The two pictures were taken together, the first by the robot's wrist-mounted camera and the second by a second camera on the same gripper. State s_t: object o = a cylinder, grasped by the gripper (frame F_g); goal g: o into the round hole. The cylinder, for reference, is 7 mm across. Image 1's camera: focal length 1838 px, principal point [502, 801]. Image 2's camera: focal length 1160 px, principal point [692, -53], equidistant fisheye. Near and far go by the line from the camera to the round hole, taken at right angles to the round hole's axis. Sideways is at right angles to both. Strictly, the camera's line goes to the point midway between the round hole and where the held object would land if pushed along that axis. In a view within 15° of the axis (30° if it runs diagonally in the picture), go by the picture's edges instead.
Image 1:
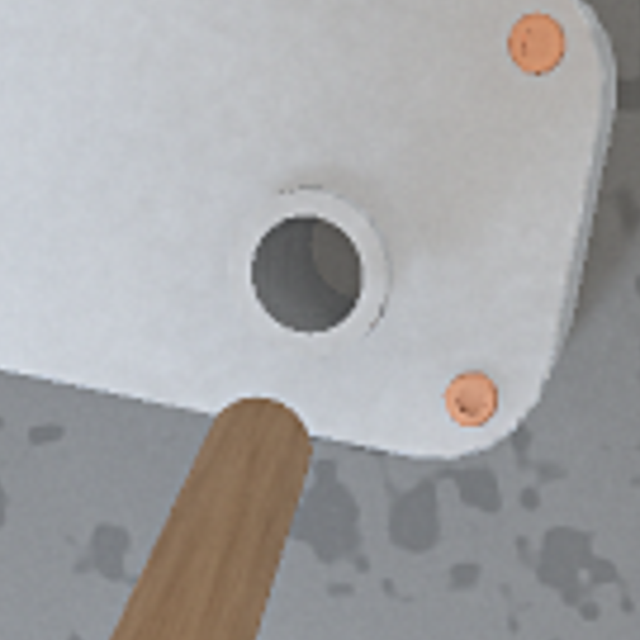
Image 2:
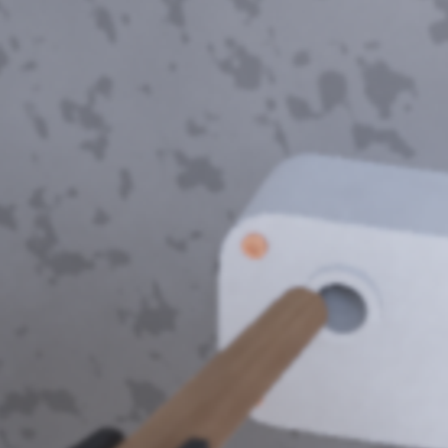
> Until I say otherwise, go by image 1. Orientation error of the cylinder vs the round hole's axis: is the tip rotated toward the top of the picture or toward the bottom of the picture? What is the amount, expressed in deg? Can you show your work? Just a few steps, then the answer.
Tip at [259, 447]
20 mm back along its center line: [214, 563]
If it were straight, that would be at [183, 514]
The difference has a component of 50.3 px toward the bottom of the picture
At about 17.3 px/mm, that's 50.3 / 17.3 = 2.9 mm
Its back end leans asin(2.9 / 20) = 8° that way, so its tip points toward the top of the picture
Answer: Up, 8 deg

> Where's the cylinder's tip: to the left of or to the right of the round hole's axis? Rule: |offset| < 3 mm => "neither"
neither

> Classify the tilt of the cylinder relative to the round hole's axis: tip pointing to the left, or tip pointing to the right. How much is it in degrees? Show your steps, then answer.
Tip at [259, 447]
20 mm back along its center line: [214, 563]
If it were straight, that would be at [183, 514]
The difference has a component of 26.8 px to the right
At about 17.25 px/mm, that's 26.8 / 17.25 = 1.6 mm
Its back end leans asin(1.6 / 20) = 5° that way, so its tip points to the left
Answer: Left, 5 deg

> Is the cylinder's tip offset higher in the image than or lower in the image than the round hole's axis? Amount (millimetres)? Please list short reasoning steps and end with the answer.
Tip at [259, 447], round hole at [307, 275]
Gap along the axis ≈ 19.8 mm
Pushed straight in, it lands at [315, 399]
Its miss has a component of 124.6 px toward the bottom of the picture
Scale that way ≈ 13.52 px/mm
Offset = 124.6 / 13.52 = 9.2 mm
Answer: Lower, 9.2 mm

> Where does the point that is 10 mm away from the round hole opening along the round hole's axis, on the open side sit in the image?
[279, 289]

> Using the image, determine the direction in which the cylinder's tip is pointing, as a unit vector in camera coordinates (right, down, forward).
[0.01, -0.50, 0.87]

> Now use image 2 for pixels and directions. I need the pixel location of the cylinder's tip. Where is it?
[302, 311]

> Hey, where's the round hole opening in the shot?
[339, 308]

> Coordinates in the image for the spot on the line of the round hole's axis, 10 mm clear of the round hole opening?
[327, 340]

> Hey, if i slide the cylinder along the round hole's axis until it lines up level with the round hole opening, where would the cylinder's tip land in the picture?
[329, 251]

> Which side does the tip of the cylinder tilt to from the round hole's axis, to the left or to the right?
Right

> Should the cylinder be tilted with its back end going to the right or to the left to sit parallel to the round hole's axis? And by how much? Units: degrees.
Right, 8 deg
